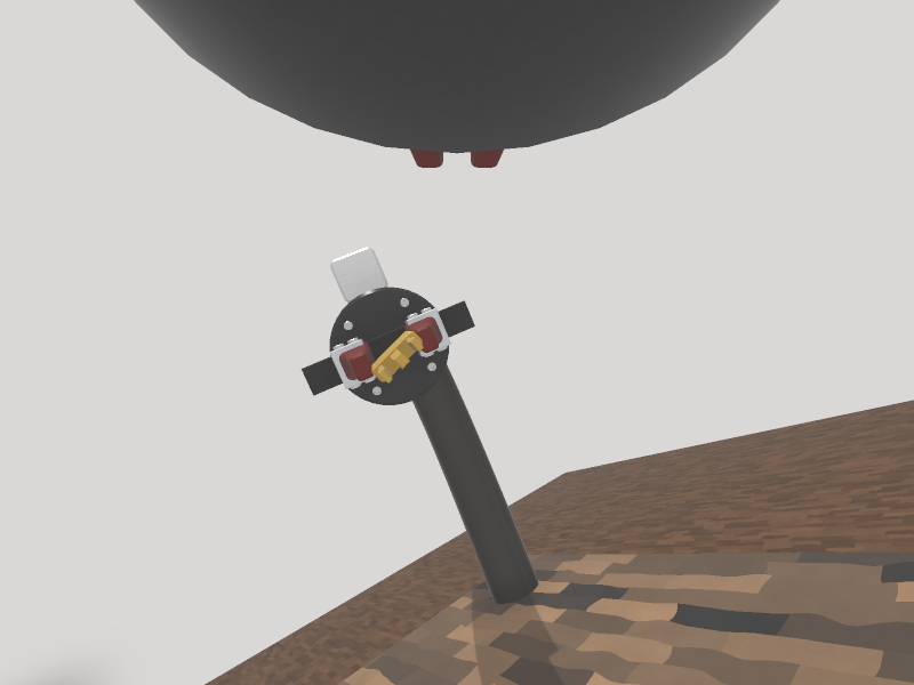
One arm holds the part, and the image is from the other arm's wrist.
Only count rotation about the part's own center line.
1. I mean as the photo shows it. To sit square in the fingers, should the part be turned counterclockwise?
no
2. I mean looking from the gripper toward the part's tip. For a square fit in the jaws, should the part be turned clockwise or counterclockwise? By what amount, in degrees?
counterclockwise, 22°
